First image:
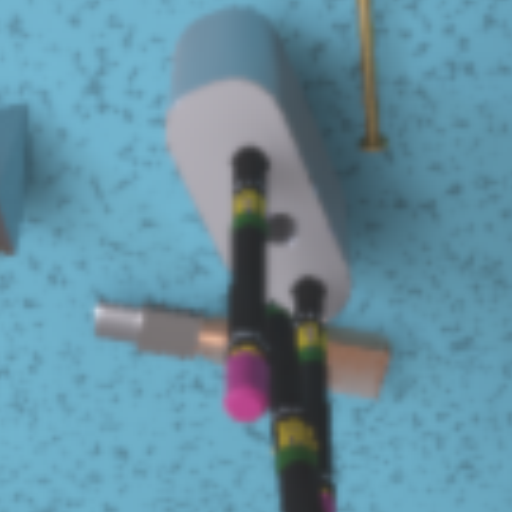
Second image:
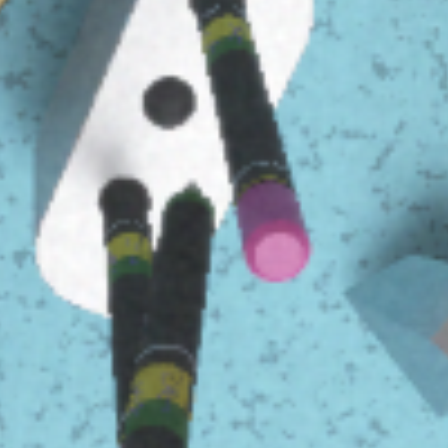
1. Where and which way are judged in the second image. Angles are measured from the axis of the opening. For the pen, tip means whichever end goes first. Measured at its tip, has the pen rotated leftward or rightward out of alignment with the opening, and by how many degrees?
Rightward, 8°
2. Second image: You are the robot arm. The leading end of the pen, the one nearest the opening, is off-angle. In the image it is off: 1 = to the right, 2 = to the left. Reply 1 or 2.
1
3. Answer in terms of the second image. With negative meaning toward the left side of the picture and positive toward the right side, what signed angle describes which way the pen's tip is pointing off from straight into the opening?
+8°
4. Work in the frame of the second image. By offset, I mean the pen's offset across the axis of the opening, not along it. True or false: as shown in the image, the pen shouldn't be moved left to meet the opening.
False
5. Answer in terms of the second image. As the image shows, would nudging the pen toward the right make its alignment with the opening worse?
Yes
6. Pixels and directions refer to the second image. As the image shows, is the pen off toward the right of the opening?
Yes
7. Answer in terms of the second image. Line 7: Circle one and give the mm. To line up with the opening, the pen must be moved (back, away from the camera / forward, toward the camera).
Forward, toward the camera, 1.1 mm
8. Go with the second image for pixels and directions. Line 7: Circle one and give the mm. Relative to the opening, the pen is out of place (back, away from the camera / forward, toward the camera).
Back, away from the camera, 1.1 mm
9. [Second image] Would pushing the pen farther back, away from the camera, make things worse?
Yes
